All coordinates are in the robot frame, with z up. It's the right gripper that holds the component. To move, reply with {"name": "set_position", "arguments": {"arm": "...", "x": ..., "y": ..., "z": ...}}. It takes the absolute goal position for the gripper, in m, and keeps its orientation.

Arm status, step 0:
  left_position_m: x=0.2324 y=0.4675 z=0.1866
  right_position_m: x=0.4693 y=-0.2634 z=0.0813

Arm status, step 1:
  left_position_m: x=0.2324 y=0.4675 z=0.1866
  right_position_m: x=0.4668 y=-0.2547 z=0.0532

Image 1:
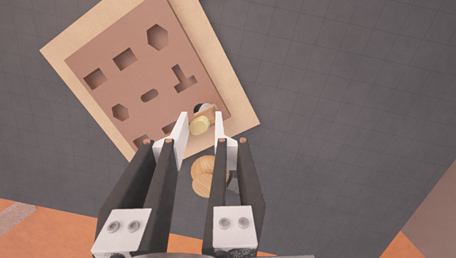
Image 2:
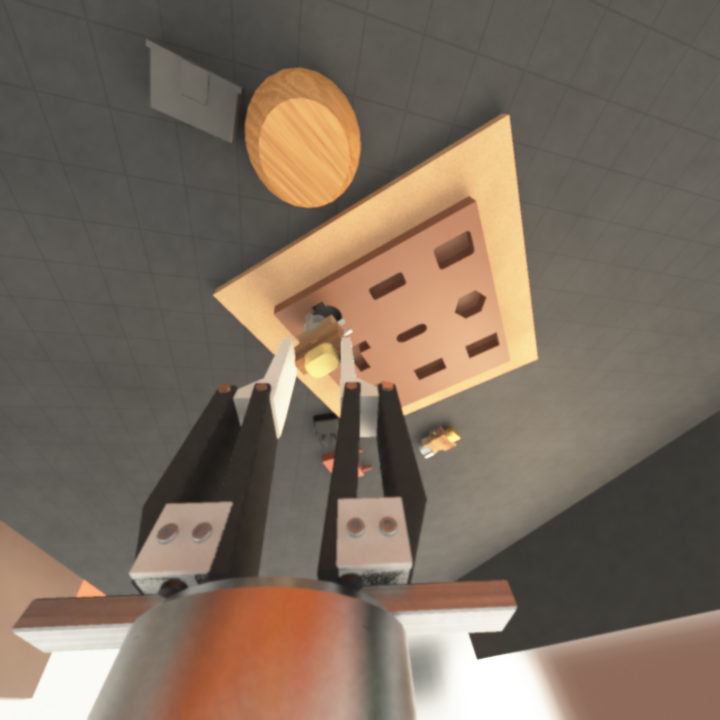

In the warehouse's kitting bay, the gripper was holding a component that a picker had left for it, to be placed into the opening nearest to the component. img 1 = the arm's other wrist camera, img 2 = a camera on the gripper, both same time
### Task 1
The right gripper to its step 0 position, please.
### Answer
{"name": "set_position", "arguments": {"arm": "right", "x": 0.4693, "y": -0.2634, "z": 0.0813}}
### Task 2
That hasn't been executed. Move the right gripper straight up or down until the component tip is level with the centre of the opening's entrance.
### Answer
{"name": "set_position", "arguments": {"arm": "right", "x": 0.4668, "y": -0.2547, "z": 0.0510}}
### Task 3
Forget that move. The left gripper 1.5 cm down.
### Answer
{"name": "set_position", "arguments": {"arm": "left", "x": 0.2324, "y": 0.4675, "z": 0.1716}}
